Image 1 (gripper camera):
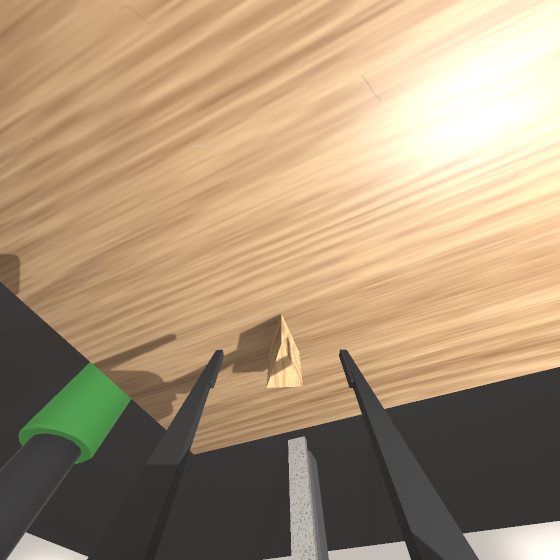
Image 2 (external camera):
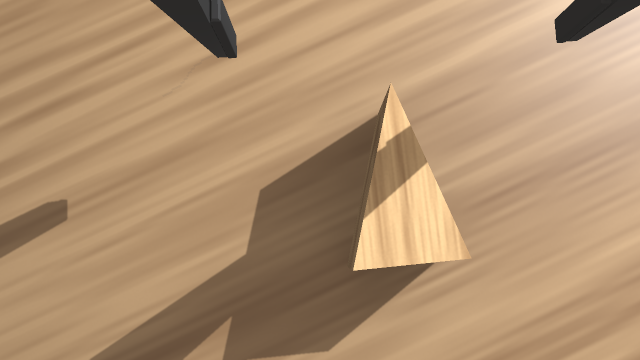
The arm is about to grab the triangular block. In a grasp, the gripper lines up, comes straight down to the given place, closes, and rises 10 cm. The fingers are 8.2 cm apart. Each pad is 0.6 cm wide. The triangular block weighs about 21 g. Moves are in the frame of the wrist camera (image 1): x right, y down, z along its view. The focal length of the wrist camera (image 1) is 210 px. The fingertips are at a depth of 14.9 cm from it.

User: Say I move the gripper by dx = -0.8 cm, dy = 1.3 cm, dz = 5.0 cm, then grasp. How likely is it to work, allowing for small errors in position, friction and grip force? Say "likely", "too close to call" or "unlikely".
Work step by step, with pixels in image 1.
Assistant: Open fingertips: (229, 348) and (315, 347)
Their height above the table: 1.8 cm
Way in: clear.
The fingers overlap it by 2.3 cm from their tips.
Width at the pads: 1.8 cm
Once gripped, the pads press on it about 20° from head-on.
Weight: about 21 g
Center of mass: (283, 355), 0.7 cm horizontally from the middle of where it's gripped
The pads can hold that.
Answer: likely

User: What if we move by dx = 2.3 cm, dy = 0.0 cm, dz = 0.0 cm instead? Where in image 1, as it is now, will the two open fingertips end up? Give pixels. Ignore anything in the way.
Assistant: (255, 352) and (371, 352)

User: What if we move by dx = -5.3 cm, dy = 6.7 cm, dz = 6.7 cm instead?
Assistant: (189, 394) and (268, 394)

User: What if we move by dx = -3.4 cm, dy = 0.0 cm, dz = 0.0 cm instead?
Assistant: (176, 352) and (291, 352)
